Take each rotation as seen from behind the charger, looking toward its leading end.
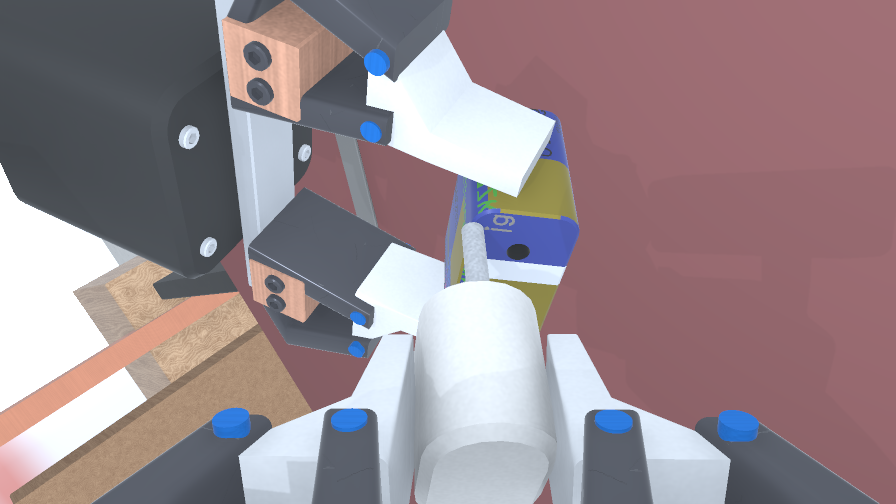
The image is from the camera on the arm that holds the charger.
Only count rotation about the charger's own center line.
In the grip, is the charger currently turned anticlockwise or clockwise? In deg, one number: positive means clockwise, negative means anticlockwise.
9
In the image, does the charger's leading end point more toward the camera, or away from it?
Away
